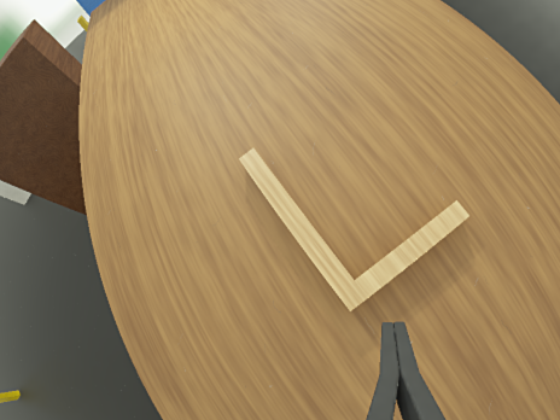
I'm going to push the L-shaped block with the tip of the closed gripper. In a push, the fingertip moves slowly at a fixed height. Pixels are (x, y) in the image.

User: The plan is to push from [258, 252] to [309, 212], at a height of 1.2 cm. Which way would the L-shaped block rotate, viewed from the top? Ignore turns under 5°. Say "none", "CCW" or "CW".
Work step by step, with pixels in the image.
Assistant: In the image, it goes mostly right.
The center of mass is at [341, 232].
The push's line passes above the center of mass.
Pushing right, above the center of mass, turns it clockwise.
Answer: CW
